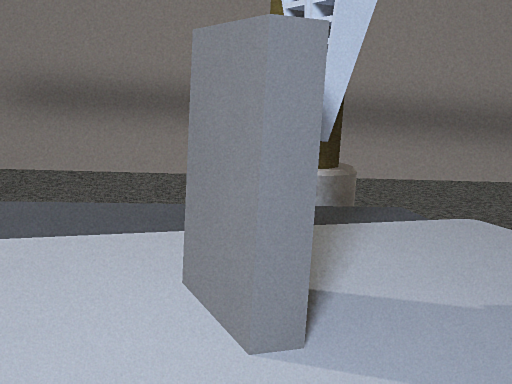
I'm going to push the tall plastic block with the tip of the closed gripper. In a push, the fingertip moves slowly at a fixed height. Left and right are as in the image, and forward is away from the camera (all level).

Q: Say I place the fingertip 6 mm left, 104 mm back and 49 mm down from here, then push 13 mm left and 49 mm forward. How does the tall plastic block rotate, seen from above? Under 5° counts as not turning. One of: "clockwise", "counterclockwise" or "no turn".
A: no turn
